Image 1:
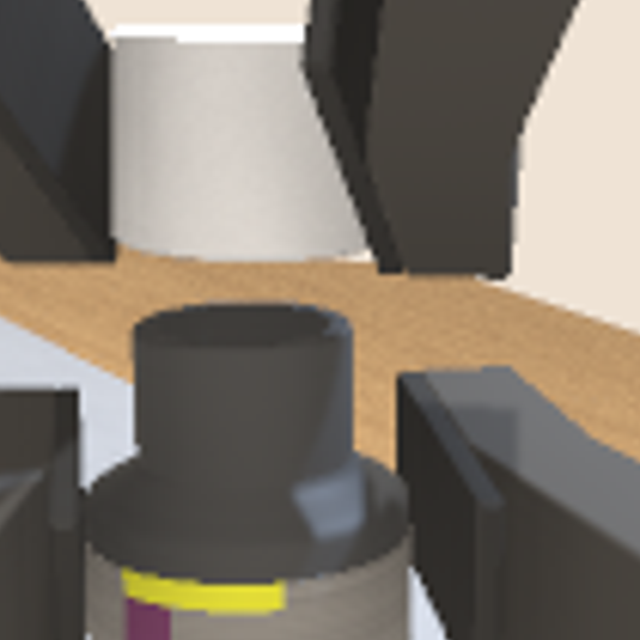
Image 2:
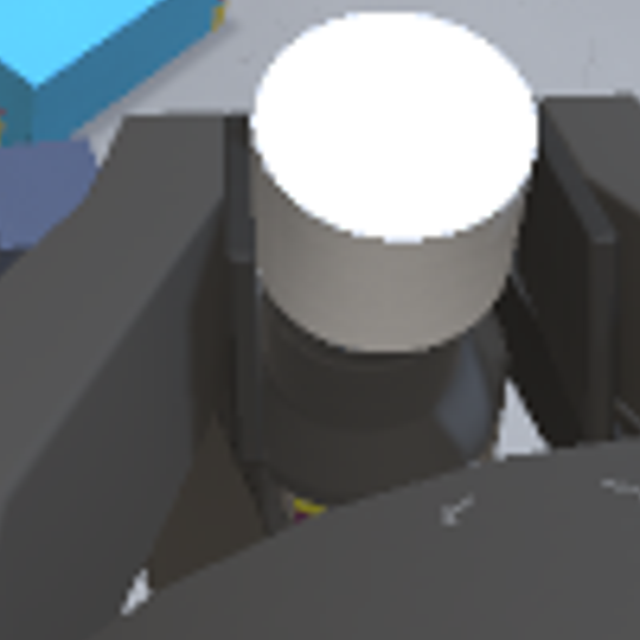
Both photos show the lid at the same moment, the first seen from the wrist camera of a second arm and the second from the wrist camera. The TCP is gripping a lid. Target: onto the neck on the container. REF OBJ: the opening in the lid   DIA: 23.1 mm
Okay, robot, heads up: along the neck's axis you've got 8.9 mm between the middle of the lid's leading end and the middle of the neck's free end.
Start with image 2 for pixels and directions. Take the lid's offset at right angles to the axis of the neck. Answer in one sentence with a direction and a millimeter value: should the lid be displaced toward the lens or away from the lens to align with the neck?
It should be displaced 1.2 mm away from the lens.
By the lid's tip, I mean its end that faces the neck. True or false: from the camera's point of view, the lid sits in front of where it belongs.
True
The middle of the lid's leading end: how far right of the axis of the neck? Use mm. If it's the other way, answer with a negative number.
1.4
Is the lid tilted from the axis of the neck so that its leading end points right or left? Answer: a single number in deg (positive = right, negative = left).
-2
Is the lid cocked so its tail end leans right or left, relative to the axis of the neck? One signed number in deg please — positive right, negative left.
2
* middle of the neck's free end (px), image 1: (241, 323)
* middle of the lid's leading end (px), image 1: (248, 237)
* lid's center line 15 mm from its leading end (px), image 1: (249, 82)
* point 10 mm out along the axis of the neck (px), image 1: (239, 223)
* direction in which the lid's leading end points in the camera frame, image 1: [-0.01, 0.98, 0.20]
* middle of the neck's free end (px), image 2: (366, 275)
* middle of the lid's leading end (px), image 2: (382, 239)
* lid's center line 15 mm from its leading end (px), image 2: (392, 150)
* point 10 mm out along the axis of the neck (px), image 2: (369, 221)
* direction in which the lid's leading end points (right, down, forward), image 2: [-0.07, 0.66, 0.75]
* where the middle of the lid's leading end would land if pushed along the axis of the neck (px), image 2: (378, 286)
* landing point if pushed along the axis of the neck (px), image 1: (250, 326)
